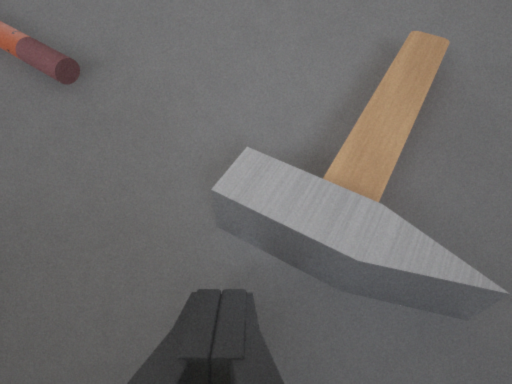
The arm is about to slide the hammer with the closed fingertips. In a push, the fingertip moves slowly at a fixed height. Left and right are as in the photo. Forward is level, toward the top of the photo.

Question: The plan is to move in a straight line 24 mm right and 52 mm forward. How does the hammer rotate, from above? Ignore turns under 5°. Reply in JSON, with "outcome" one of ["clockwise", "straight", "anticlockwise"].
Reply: {"outcome": "clockwise"}

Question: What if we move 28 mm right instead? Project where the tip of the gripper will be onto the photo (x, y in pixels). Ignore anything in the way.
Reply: [303, 316]

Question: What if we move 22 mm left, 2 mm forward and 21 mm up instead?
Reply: [146, 284]

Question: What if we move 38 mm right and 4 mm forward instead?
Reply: [330, 305]
